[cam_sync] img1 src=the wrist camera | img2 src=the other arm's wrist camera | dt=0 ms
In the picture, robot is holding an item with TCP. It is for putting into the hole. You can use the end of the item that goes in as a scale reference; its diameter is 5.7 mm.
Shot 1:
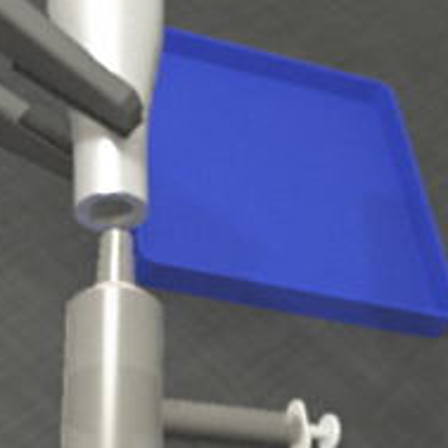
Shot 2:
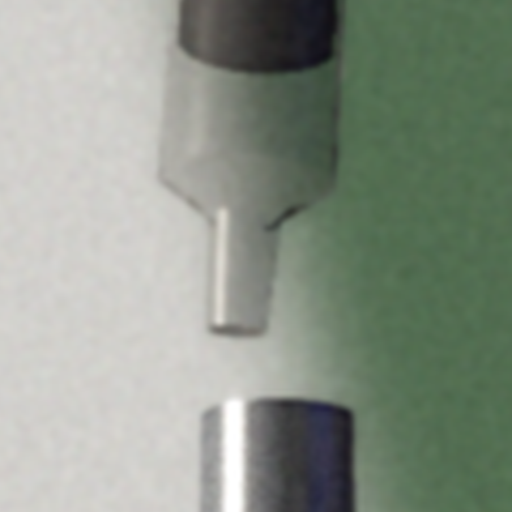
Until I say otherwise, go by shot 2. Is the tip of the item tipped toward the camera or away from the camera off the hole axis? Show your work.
Tip at (236, 331)
20 mm back along its center line: (253, 78)
If it were straight, that would be at (238, 82)
The difference has a component of 4.4 px toward the camera
At about 5.03 px/mm, that's 4.4 / 5.03 = 0.9 mm
Its back end leans asin(0.9 / 20) = 3° that way, so its tip points away from the camera
Answer: Away
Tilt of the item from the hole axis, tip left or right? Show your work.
Tip at (236, 331)
20 mm back along its center line: (253, 78)
If it were straight, that would be at (238, 82)
The difference has a component of 15.1 px right
At about 12.87 px/mm, that's 15.1 / 12.87 = 1.2 mm
Its back end leans asin(1.2 / 20) = 3° that way, so its tip points left
Answer: Left
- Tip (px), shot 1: (116, 237)
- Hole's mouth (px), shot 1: (111, 212)
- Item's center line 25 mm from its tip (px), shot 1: (113, 397)
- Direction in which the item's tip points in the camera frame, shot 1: [0.00, -0.91, 0.42]
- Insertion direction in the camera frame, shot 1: [-0.04, -0.88, 0.47]
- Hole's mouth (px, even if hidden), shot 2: (277, 416)
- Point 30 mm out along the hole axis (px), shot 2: (277, 37)
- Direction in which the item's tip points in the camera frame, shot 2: [-0.04, 0.93, -0.37]
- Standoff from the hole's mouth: 6.5 mm
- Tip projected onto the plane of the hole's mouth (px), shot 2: (235, 418)
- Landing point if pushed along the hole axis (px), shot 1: (115, 200)
